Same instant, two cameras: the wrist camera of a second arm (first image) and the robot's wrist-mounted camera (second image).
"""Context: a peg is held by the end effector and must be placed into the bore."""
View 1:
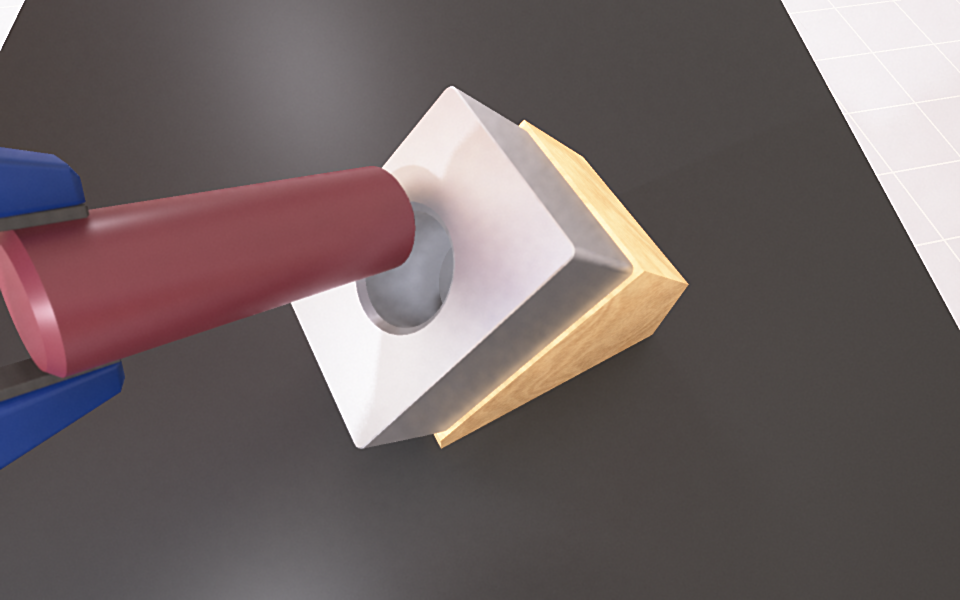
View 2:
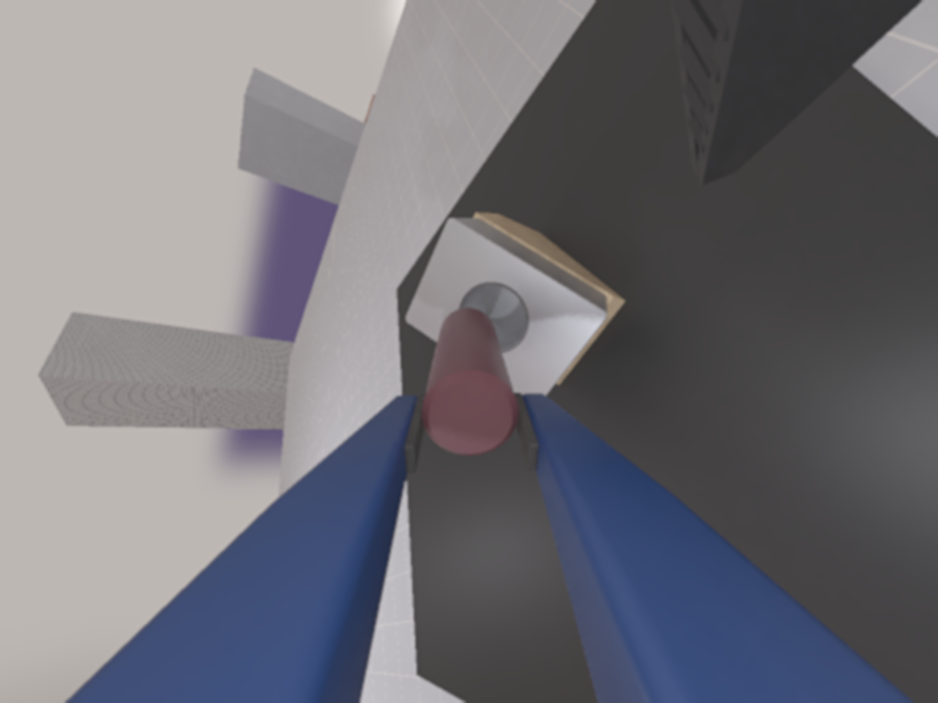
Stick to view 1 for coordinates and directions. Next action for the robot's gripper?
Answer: Tilt the peg's rear end 22° up in the image and 3° closer to the camera, pivoting on its tip. Move the peg 12 mm down in the image and 5 mm closer to the camera. Then push it straight in.
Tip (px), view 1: (385, 217)
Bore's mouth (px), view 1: (401, 268)
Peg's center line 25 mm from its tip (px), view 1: (303, 237)
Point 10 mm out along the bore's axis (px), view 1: (374, 263)
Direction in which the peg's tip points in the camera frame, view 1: [0.65, -0.29, 0.71]
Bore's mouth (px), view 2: (492, 319)
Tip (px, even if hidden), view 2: (467, 333)
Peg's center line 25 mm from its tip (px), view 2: (468, 351)
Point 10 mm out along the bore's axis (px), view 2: (485, 324)
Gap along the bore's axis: 4 mm
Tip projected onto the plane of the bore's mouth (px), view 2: (470, 331)
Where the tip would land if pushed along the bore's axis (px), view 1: (396, 220)
